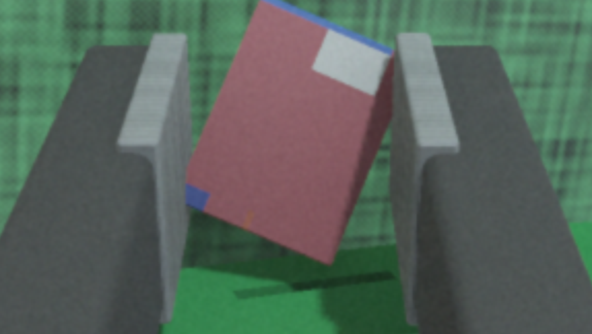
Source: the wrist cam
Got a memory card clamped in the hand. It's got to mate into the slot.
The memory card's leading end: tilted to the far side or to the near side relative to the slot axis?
near side
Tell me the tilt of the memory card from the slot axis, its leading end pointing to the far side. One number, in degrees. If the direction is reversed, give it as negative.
-24
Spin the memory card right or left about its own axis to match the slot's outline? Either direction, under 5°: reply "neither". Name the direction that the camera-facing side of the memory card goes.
right
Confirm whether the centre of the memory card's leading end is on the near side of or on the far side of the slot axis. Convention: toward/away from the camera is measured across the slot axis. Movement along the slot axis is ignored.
near side
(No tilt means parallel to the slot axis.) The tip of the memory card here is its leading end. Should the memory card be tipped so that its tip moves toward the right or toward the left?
Its tip should move toward the right.
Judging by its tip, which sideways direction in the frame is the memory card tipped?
Left
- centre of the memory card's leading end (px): (251, 232)
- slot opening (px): (316, 284)
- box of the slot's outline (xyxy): [232, 270, 397, 299]
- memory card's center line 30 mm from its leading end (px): (333, 39)
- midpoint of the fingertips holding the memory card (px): (291, 115)
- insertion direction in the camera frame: [-0.04, 0.95, 0.30]
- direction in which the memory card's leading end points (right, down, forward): [-0.39, 0.91, -0.11]
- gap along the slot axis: 9 mm
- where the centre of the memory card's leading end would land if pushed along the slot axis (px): (249, 288)
